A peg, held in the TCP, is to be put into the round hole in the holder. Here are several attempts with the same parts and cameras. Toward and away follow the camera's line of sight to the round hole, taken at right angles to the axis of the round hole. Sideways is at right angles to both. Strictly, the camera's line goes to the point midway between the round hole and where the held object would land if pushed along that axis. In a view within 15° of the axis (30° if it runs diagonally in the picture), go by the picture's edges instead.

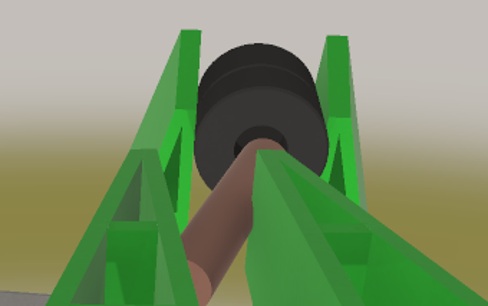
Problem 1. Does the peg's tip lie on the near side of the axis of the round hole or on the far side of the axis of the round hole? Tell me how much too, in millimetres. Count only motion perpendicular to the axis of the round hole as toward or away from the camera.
Near side, 2.0 mm

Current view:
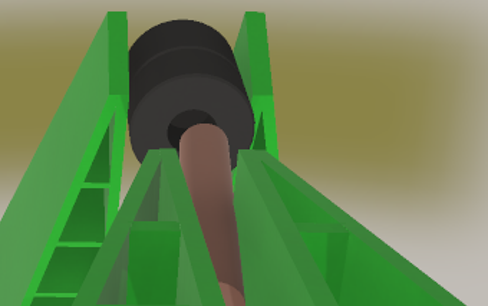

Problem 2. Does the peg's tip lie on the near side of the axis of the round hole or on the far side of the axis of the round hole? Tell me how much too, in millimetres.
Near side, 6.6 mm

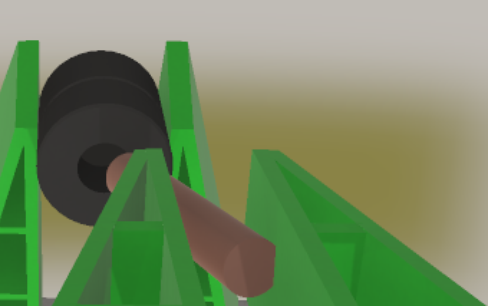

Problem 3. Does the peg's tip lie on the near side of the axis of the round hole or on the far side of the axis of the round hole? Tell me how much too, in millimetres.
Far side, 0.7 mm

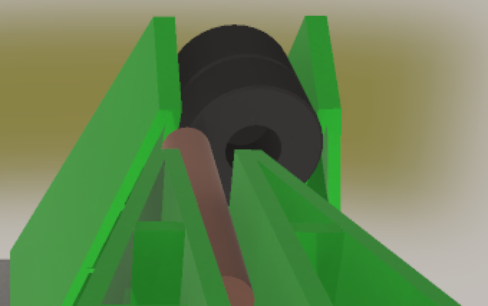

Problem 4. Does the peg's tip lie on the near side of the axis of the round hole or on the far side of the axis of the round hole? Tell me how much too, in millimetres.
Near side, 3.5 mm

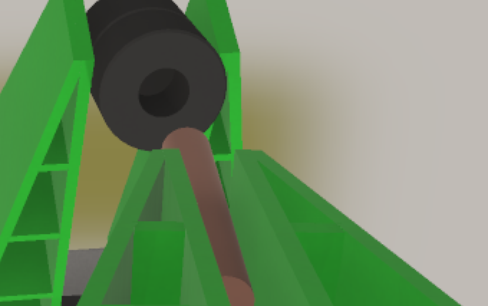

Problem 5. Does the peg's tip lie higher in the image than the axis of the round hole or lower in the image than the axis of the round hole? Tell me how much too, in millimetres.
Lower, 3.3 mm

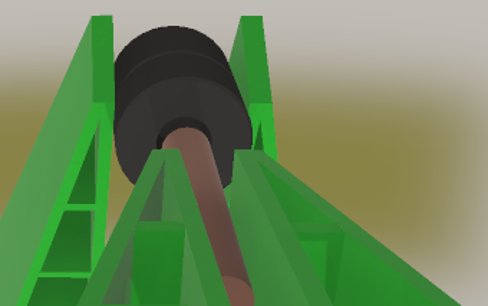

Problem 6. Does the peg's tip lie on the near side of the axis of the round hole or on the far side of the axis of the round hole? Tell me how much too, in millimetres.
0.0 mm

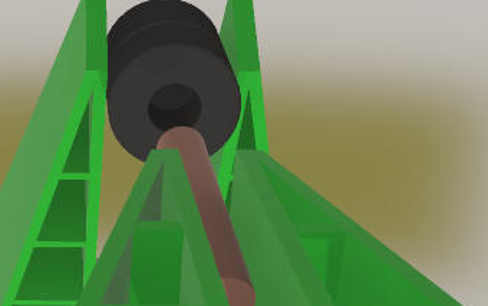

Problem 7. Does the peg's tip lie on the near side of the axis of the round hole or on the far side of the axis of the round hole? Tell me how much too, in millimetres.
Far side, 2.2 mm
